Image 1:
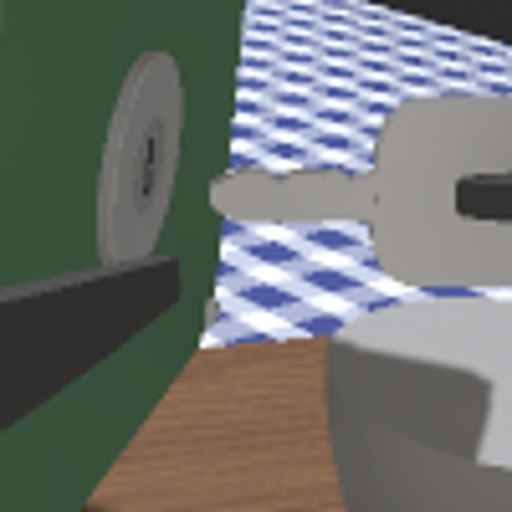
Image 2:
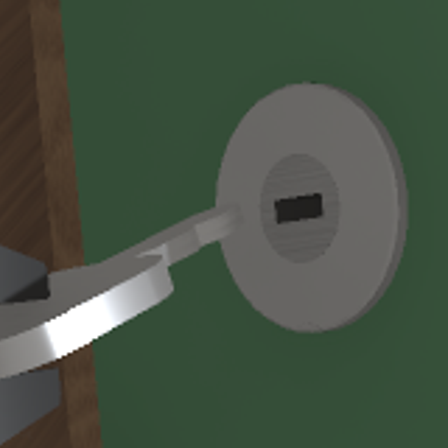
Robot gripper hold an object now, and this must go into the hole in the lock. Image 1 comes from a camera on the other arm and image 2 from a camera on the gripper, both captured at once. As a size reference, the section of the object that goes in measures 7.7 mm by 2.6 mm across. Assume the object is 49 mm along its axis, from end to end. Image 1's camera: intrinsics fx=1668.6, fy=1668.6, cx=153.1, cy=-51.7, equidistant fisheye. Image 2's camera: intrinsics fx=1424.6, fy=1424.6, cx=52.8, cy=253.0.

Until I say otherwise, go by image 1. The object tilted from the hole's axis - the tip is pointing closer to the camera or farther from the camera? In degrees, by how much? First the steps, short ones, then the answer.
If it were straight, the object would be seen about 77° from end-on
It's seen about 93° from end-on
Its back end leans 93 - 77 = 16° farther from the camera, so its tip points closer to the camera
Final answer: 16° closer
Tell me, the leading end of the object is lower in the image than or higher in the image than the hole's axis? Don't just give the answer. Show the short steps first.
Tip at (209, 192), hole at (149, 165)
Gap along the axis ≈ 8.8 mm
Pushed straight in, it lands at (147, 181)
Its miss has a component of 15.8 px down in the image
Scale that way ≈ 7.32 px/mm
Offset = 15.8 / 7.32 = 2.2 mm
Final answer: lower
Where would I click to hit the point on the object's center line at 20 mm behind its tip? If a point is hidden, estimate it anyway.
(356, 192)
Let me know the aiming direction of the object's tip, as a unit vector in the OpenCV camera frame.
[-1.00, -0.01, -0.02]
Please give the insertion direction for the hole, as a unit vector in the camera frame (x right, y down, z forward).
[-0.95, -0.13, 0.27]
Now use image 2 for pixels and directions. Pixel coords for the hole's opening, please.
(298, 208)
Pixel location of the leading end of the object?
(234, 212)
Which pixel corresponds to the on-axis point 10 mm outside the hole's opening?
(240, 211)
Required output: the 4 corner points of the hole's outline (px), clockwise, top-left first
(274, 200), (321, 192), (323, 216), (276, 223)
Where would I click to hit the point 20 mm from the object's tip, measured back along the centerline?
(125, 269)
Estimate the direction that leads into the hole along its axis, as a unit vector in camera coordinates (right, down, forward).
[0.81, -0.05, 0.59]
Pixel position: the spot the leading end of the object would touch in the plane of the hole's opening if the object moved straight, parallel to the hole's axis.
(285, 210)
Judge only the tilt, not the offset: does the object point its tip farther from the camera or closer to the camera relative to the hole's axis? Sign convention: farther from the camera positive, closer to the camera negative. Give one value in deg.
5
